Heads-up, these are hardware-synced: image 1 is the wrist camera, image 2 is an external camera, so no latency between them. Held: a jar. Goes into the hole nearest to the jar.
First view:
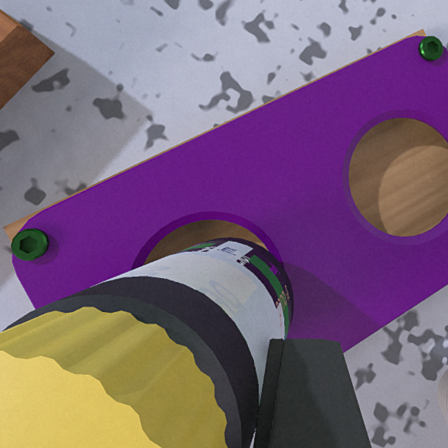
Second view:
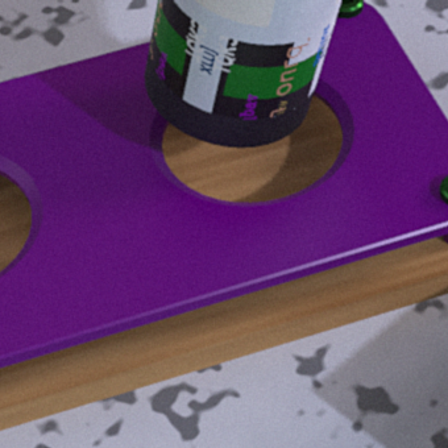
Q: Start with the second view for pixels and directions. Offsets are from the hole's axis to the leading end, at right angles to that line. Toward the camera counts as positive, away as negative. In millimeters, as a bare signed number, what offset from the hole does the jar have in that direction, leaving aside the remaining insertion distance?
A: -2.7

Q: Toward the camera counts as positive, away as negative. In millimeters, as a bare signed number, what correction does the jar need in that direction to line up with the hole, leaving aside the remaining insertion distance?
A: 2.7

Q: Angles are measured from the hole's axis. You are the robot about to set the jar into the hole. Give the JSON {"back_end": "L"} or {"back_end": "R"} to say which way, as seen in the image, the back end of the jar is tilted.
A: {"back_end": "R"}

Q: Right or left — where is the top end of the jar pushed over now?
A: It is pushed over to the right.

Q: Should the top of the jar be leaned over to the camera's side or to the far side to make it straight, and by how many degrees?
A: To the far side, 3 degrees.

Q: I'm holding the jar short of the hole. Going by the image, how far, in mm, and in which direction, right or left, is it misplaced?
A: 3.9 mm, left

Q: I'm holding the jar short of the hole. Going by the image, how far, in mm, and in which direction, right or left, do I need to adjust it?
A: 3.9 mm, right
